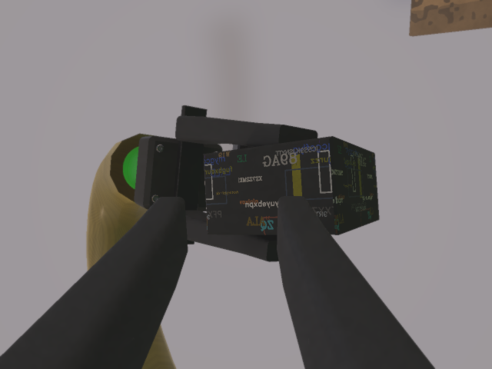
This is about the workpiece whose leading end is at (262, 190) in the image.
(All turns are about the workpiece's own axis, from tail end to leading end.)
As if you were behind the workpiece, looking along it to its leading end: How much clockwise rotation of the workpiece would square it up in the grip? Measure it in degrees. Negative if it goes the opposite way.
-10
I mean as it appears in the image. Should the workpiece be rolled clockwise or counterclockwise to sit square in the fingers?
Clockwise
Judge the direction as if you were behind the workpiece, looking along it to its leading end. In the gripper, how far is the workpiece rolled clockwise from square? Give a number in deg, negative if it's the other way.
10
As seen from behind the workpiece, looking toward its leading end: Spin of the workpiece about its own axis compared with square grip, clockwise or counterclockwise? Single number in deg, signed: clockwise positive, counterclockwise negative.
10
